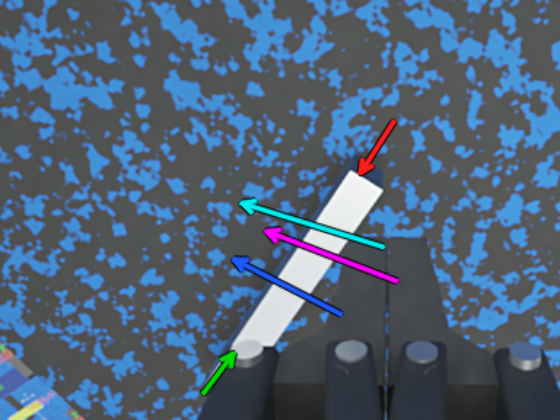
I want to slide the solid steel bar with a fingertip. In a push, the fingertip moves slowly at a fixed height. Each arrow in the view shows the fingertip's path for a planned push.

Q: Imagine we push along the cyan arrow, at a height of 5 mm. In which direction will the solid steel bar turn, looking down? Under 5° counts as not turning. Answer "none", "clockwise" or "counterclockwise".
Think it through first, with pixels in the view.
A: The push goes from (382, 246) to (242, 203).
In the view, it goes mostly left.
The center of mass is at (291, 281). Projected to the push's height, it's at (294, 273).
The push's line passes above the center of mass.
Pushing left, above the center of mass, turns it counterclockwise.
Answer: counterclockwise
